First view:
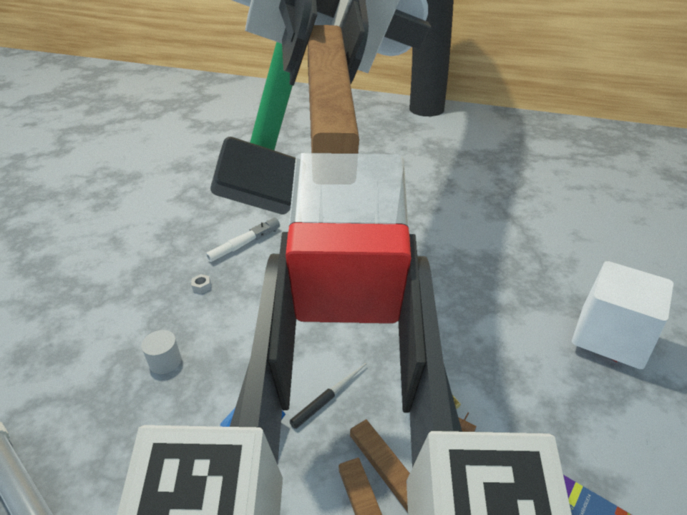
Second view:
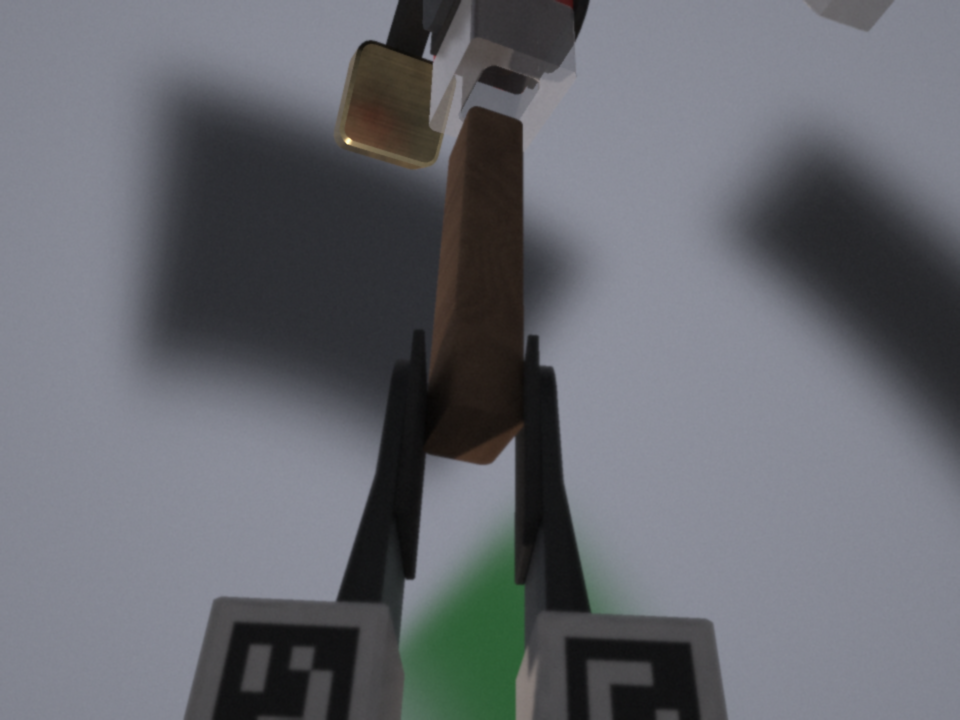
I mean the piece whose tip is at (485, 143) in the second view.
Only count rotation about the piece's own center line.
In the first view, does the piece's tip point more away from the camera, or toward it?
Toward

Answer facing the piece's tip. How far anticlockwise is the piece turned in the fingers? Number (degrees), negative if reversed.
18

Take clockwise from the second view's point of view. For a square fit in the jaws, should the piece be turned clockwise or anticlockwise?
Anticlockwise
